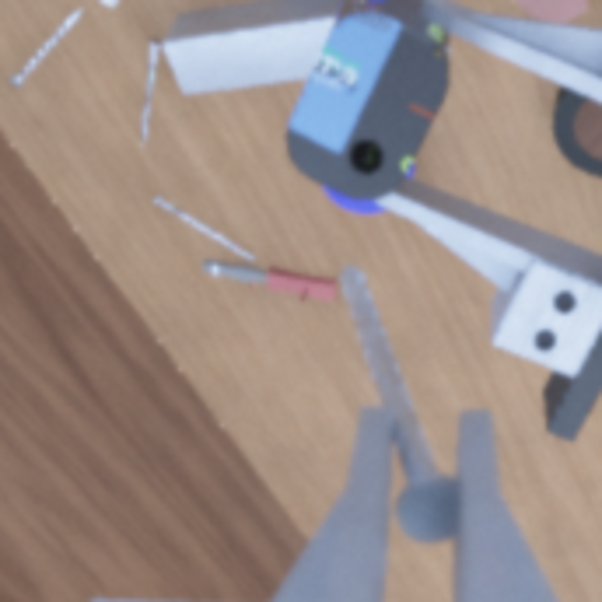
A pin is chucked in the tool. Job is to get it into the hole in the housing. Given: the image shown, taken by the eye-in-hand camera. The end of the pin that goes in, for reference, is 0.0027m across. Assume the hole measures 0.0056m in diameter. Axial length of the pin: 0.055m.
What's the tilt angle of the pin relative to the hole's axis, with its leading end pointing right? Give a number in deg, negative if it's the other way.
-11

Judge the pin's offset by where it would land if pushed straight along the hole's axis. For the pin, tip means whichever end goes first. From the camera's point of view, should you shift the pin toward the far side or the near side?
The far side

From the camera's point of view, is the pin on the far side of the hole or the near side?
The near side

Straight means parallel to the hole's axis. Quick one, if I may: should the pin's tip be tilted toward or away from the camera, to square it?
Toward

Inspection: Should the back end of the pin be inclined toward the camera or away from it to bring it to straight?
The back end should be inclined 3° away from the camera.

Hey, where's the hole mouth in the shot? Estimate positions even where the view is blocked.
(366, 157)

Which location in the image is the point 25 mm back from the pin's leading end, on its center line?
(378, 352)

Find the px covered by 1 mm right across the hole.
6.3

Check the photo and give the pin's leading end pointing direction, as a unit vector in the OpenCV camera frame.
[-0.17, -0.50, 0.85]

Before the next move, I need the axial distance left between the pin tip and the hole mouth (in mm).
54 mm

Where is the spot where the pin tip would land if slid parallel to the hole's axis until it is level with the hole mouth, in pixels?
(373, 141)
